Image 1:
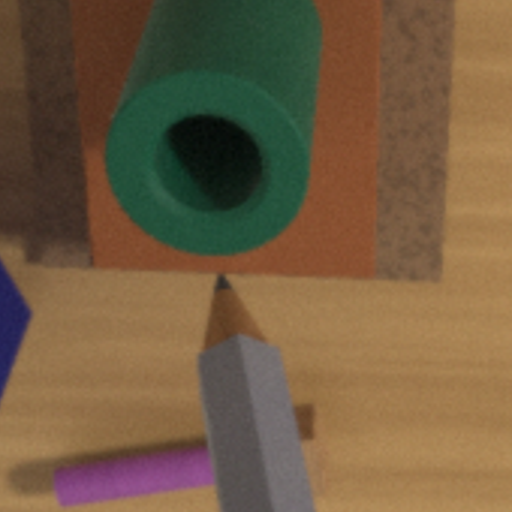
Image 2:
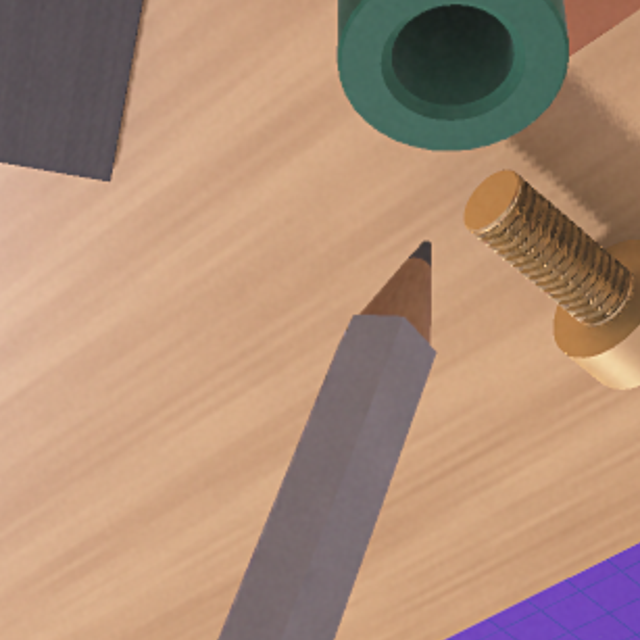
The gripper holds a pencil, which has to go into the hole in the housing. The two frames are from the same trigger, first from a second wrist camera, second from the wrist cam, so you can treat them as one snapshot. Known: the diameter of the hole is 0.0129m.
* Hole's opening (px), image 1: [207, 168]
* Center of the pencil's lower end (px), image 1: [221, 277]
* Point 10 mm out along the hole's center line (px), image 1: [200, 203]
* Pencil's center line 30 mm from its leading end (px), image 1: [258, 470]
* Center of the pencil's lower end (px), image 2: [427, 244]
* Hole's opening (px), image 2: [453, 62]
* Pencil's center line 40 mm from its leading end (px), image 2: [308, 553]
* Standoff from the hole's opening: 26.3 mm
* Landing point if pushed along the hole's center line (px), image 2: [419, 75]
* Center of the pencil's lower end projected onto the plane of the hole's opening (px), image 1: [239, 177]
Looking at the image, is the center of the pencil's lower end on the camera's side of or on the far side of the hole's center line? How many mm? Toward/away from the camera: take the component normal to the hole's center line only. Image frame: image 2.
Far side, 1.4 mm
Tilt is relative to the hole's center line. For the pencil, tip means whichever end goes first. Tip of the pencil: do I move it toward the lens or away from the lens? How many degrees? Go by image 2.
Toward the lens, 2°
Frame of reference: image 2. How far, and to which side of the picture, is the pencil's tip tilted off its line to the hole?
16° to the right
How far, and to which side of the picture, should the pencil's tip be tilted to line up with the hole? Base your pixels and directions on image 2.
16° to the left
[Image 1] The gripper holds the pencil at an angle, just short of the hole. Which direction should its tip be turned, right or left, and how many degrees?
Right, 13 degrees
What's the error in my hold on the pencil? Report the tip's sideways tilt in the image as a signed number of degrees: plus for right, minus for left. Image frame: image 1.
-13°
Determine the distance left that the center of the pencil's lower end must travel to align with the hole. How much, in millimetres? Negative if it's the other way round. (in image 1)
3.8
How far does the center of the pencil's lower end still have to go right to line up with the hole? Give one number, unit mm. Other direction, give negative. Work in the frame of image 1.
-3.8
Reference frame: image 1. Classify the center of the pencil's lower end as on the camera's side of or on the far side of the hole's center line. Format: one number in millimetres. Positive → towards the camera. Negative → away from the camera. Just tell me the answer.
-0.3
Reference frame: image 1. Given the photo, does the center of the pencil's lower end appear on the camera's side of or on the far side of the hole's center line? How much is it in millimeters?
Far side, 0.3 mm
